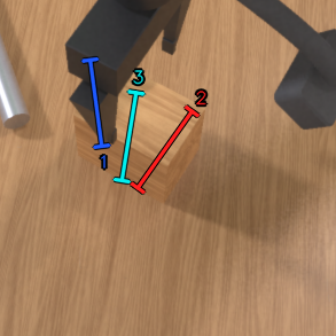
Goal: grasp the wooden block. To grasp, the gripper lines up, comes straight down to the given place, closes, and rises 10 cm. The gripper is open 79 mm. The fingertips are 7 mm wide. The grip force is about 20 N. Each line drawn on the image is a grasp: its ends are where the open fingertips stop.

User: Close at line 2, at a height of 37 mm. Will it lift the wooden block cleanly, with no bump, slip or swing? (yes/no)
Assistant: yes
